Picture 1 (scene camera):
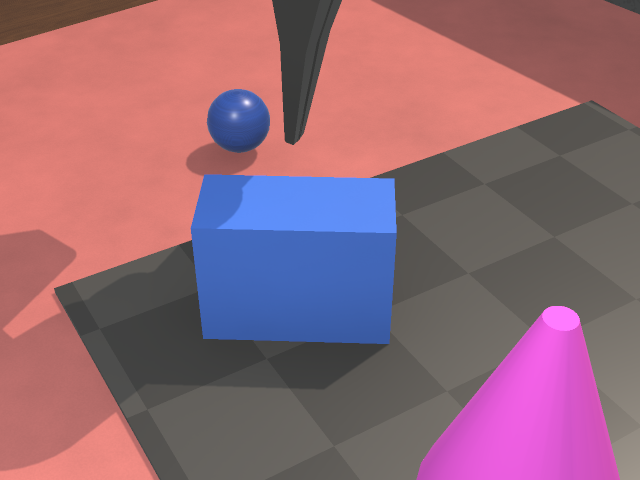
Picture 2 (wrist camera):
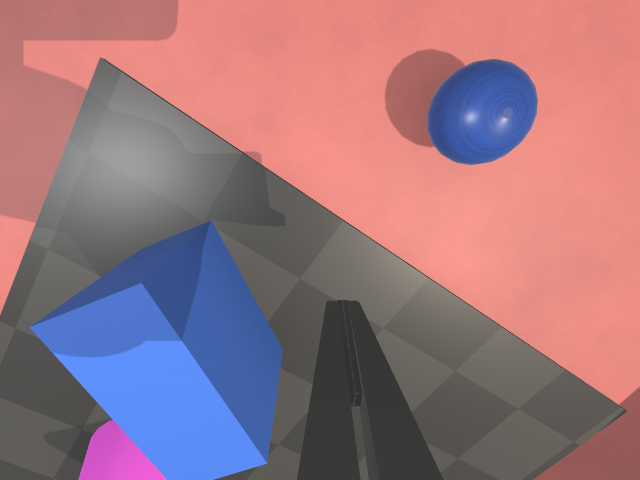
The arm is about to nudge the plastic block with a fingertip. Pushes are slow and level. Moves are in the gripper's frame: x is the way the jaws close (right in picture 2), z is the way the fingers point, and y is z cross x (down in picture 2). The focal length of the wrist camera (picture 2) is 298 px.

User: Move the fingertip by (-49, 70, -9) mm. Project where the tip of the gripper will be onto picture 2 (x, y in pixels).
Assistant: (219, 451)

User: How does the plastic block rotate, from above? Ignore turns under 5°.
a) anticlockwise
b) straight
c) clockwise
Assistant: c
